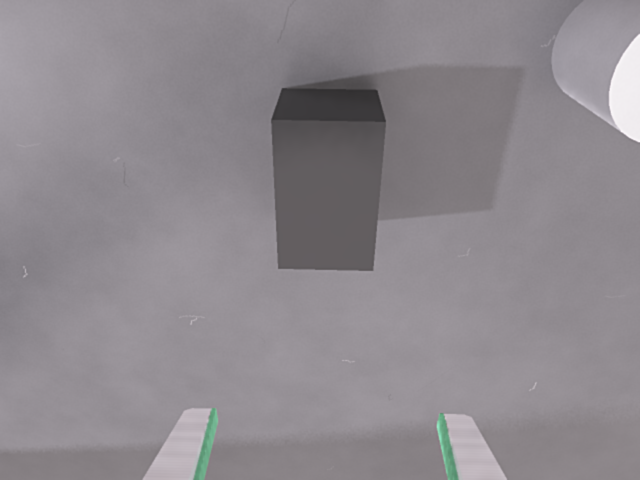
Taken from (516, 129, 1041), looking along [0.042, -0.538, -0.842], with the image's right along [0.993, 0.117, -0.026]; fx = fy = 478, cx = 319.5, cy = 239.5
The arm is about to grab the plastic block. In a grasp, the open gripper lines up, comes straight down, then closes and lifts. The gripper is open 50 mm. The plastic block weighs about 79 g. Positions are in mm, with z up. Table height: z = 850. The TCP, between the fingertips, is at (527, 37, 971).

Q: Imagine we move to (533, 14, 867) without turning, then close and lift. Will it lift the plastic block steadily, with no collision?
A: No
